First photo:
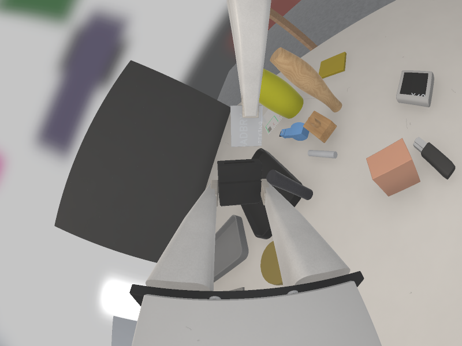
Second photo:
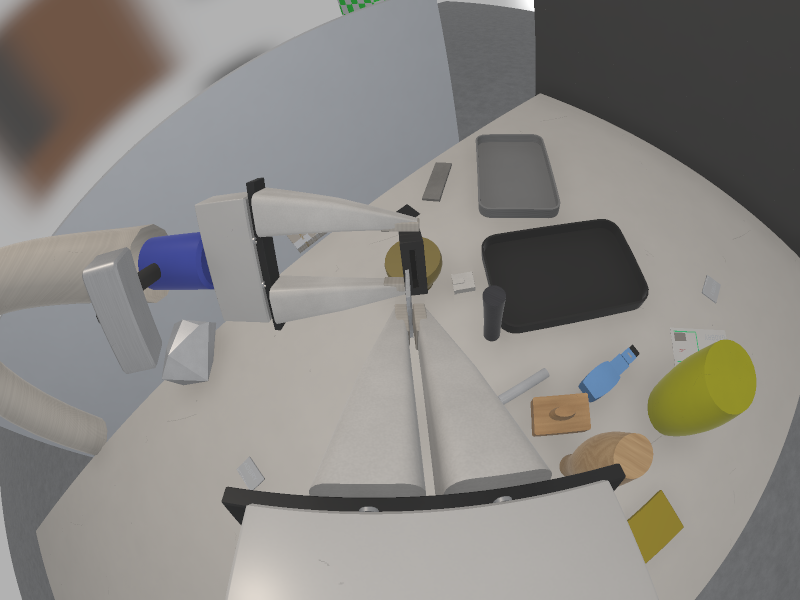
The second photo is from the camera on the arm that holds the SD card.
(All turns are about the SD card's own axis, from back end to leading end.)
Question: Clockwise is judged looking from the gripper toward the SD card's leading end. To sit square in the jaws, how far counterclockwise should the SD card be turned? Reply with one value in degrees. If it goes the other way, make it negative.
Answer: -5
